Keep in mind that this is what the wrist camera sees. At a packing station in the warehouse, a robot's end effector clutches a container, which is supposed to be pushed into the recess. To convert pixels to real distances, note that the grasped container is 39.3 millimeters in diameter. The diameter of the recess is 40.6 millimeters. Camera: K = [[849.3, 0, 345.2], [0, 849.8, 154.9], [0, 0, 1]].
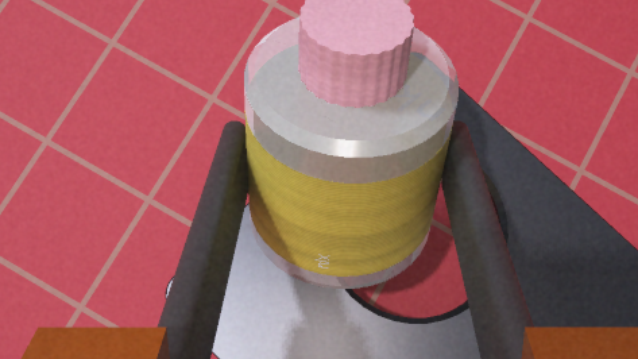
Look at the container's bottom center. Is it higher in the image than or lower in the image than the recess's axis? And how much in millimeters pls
0.6 mm higher

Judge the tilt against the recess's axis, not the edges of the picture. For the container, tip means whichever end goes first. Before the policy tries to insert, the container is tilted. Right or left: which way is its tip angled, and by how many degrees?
Left, 2 degrees

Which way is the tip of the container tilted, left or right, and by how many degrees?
Left, 2 degrees

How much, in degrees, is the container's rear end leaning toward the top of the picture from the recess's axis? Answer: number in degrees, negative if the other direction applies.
29

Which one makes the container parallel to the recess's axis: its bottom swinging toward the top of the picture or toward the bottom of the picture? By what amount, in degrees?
29° up

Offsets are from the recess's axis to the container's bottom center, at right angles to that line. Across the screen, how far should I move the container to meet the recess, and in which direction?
17.9 mm to the right

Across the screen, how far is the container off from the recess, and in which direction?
17.9 mm to the left
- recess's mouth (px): (415, 229)
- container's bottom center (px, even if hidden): (340, 218)
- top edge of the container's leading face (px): (338, 158)
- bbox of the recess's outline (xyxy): [329, 145, 501, 317]
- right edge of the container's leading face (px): (419, 220)
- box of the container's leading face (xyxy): [259, 158, 420, 285]
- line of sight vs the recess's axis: 10°
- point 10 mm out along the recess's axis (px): (420, 223)
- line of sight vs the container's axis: 38°
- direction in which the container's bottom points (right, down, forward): [-0.06, 0.67, 0.74]

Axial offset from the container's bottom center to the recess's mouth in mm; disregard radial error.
Hard to tell when looking along the axis: roughly 8 to 29 mm. A look from the side would settle it.
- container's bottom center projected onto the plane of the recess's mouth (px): (339, 226)
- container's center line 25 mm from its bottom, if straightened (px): (342, 198)
